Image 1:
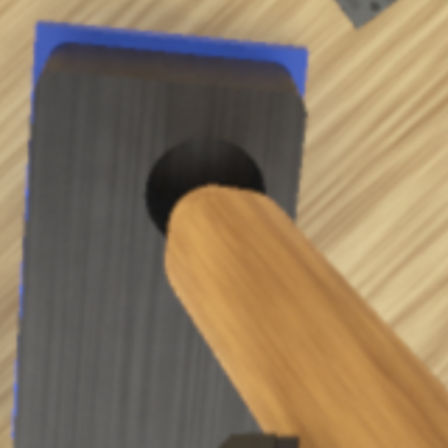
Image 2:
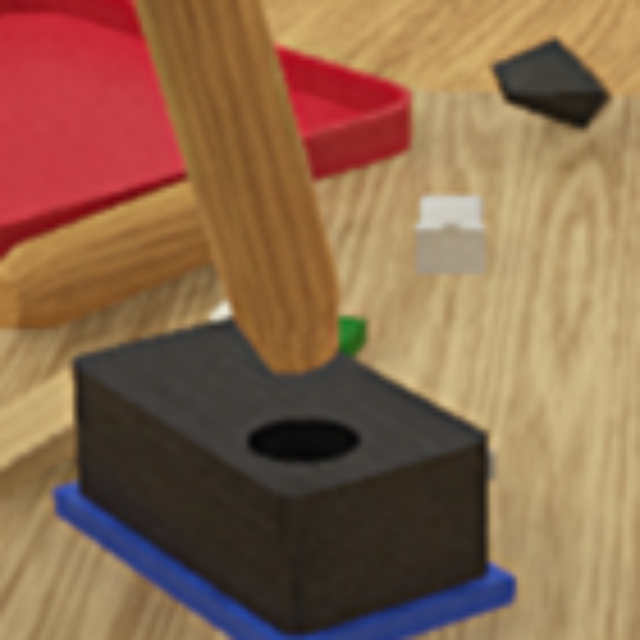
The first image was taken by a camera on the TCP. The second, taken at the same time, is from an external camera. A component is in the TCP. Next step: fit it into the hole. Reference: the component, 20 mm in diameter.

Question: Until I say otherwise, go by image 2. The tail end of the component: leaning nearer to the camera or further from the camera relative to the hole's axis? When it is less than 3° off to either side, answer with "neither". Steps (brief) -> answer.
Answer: If it were straight, the component would be seen about 68° from end-on
It's seen about 63° from end-on
Its tail end leans 68 - 63 = 5° nearer to the camera, so its tip points further from the camera
Final answer: Nearer

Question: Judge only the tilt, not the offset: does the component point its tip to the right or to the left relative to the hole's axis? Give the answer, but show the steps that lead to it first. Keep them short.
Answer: Tip at (302, 354)
50 mm back along its center line: (226, 97)
If it were straight, that would be at (297, 78)
The difference has a component of 71.4 px to the left
At about 5.99 px/mm, that's 71.4 / 5.99 = 11.9 mm
Its tail end leans asin(11.9 / 50) = 14° that way, so its tip points to the right
Final answer: Right

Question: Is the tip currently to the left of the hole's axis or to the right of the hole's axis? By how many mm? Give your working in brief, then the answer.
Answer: Tip at (302, 354), hole at (303, 440)
Gap along the axis ≈ 16.4 mm
Pushed straight in, it lands at (303, 440)
Its miss has a component of 0.7 px to the right
Scale that way ≈ 5.63 px/mm
Offset = 0.7 / 5.63 = 0.1 mm
Final answer: Right, 0.1 mm
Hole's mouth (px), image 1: (205, 194)
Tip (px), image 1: (208, 223)
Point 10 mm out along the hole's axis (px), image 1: (207, 212)
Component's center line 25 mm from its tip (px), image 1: (257, 287)
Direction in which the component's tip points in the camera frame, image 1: [-0.44, -0.33, 0.83]
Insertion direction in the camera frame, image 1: [-0.22, -0.27, 0.94]
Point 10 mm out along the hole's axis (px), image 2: (302, 388)
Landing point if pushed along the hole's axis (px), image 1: (205, 193)

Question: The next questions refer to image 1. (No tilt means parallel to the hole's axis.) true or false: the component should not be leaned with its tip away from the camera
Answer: false

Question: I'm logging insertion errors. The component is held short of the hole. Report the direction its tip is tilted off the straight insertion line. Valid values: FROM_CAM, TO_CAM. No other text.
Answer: TO_CAM
